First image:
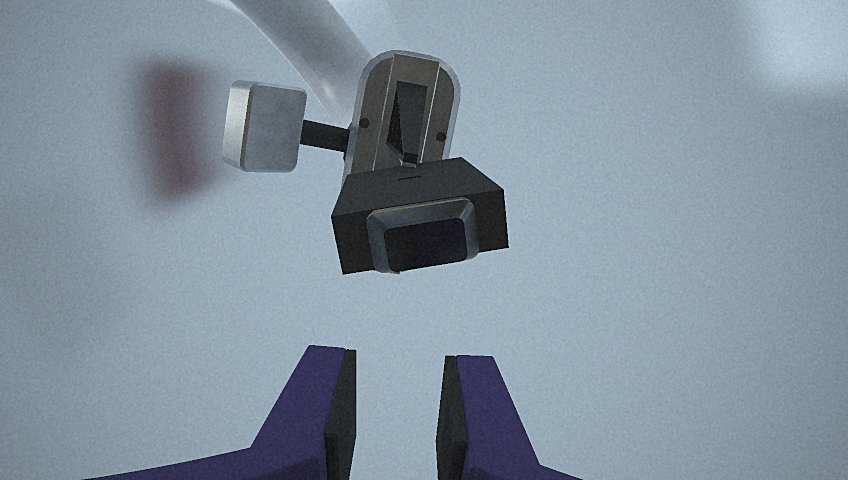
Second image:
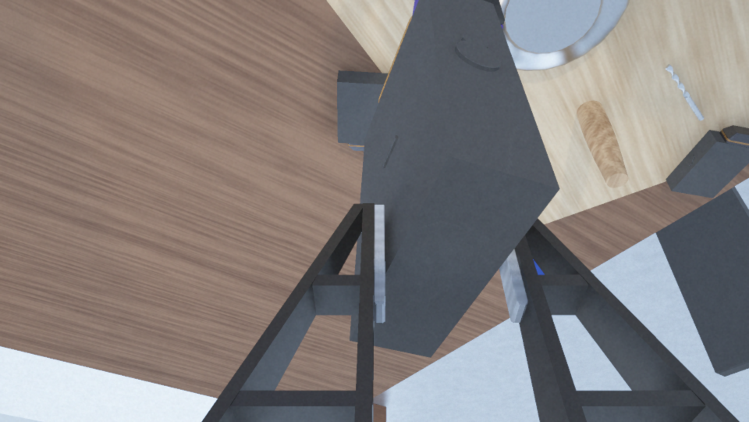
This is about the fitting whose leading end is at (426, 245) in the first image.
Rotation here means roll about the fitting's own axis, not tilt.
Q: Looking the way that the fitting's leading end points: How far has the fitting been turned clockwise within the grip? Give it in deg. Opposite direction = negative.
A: +19
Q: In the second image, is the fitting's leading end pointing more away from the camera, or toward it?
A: away
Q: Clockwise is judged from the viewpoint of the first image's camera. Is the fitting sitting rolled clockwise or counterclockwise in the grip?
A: counterclockwise
